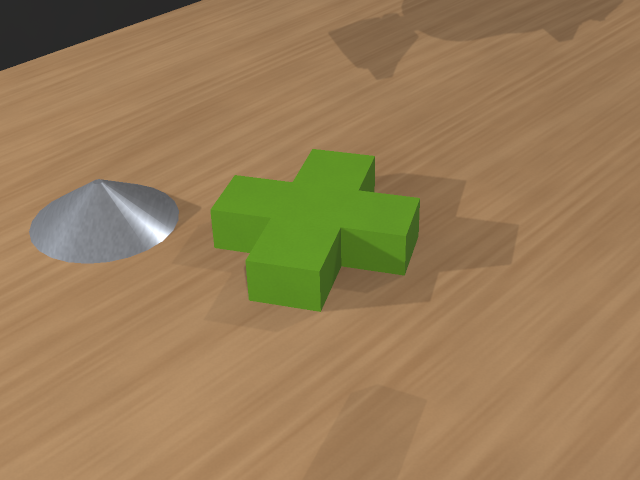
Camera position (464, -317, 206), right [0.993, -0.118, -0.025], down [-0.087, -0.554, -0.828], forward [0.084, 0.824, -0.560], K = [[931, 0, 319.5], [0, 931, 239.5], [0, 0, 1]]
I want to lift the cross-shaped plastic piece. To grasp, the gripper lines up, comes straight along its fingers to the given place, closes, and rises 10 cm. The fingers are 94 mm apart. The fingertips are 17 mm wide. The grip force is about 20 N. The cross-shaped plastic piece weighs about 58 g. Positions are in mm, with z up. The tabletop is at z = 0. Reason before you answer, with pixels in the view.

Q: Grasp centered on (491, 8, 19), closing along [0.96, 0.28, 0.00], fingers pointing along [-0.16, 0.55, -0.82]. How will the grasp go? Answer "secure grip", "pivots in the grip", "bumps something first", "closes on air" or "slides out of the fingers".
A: Open fingertips: (190, 199) and (406, 148)
Their height above the table: 19 mm
Way in: clear.
The fingers overlap it by 5 mm from their tips.
They meet a corner or a slope.
That's too steep for friction to hold.
Answer: slides out of the fingers
